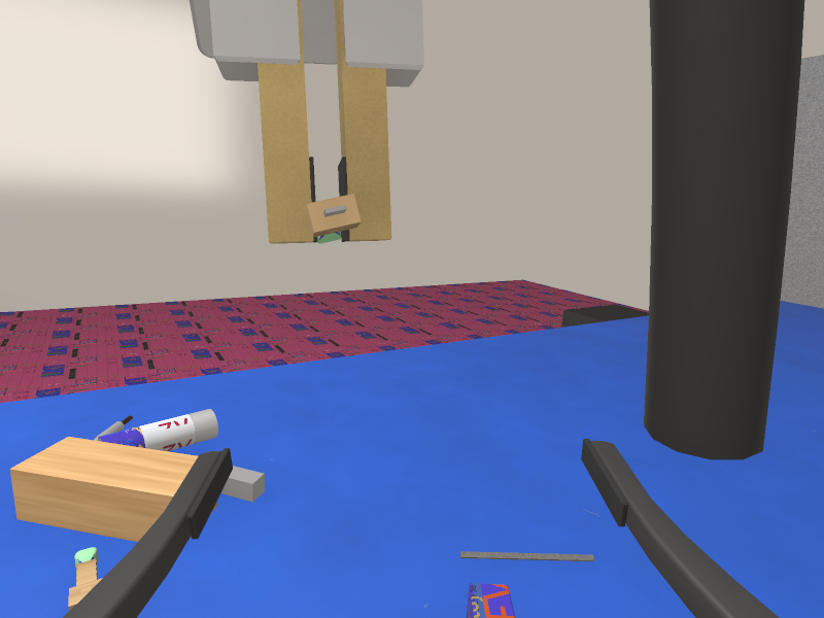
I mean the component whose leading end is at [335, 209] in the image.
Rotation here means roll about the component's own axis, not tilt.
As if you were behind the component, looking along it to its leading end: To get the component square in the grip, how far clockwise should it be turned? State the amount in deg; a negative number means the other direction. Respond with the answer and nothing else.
-11
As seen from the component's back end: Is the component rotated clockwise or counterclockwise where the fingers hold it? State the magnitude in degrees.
Clockwise, 11 deg
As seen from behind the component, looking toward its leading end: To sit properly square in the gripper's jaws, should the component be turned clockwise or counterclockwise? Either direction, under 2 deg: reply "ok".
Counterclockwise
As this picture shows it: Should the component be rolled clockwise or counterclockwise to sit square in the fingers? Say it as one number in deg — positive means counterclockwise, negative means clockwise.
-11
